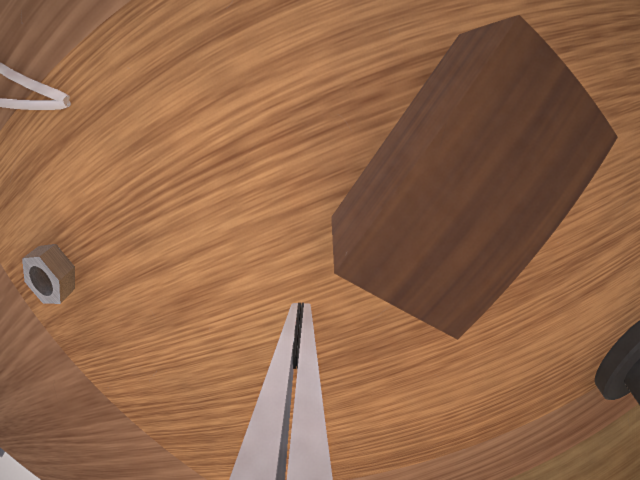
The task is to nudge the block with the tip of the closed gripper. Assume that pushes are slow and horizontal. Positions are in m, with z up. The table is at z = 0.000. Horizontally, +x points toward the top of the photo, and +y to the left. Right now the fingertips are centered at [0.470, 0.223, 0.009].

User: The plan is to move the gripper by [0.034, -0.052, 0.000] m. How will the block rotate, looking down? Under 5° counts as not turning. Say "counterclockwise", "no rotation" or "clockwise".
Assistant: counterclockwise

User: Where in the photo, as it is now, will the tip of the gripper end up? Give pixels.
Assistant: [417, 246]

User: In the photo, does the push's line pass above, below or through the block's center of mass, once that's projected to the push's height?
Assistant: Below it

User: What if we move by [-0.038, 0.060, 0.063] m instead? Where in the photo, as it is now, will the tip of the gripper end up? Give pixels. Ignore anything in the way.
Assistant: [167, 448]

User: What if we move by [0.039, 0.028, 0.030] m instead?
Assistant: [216, 269]

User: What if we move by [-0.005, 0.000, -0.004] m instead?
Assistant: [302, 312]

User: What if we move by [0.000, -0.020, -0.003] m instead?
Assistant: [341, 304]
